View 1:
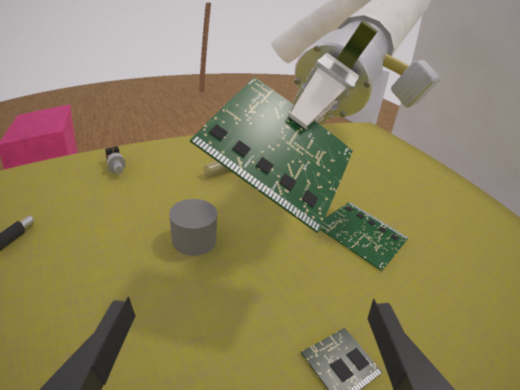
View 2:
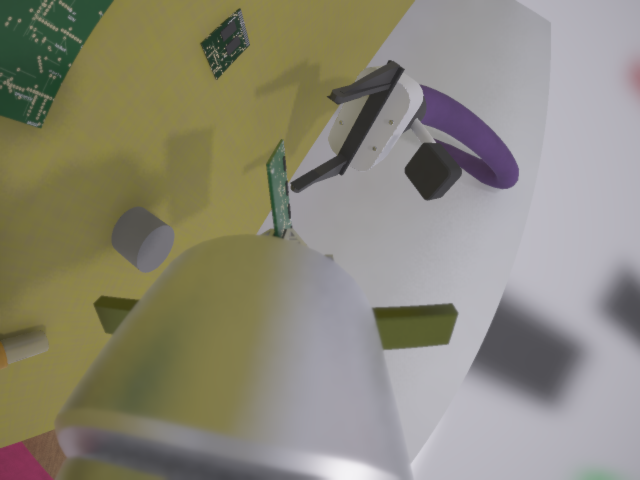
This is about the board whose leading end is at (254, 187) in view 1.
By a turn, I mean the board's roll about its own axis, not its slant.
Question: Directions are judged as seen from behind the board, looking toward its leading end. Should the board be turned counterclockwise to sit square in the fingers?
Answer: No
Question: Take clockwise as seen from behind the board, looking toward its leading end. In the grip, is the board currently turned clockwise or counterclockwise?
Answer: Counterclockwise
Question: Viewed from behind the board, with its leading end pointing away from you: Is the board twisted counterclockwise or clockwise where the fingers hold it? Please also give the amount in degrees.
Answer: Counterclockwise, 3.7°
